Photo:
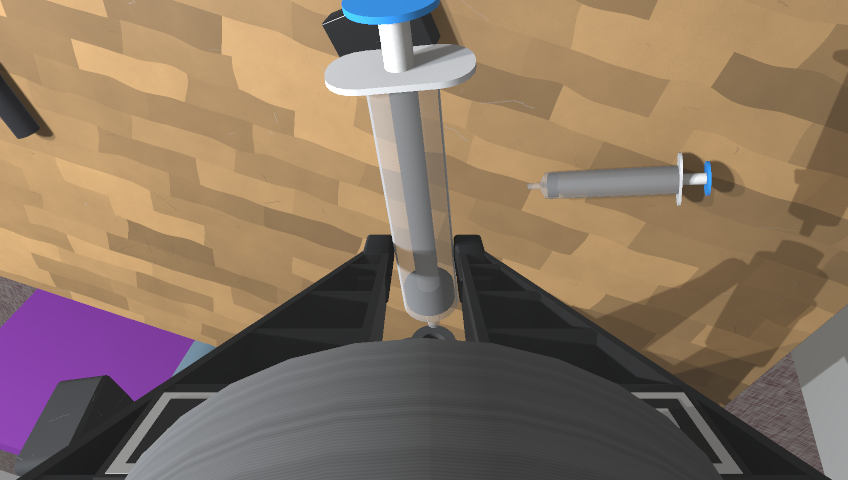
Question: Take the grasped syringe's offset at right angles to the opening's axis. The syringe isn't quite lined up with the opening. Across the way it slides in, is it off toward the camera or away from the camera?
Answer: away
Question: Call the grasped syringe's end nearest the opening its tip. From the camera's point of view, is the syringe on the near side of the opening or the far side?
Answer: The far side.
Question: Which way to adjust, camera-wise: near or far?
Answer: Near.
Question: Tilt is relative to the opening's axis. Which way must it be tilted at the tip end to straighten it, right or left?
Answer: left
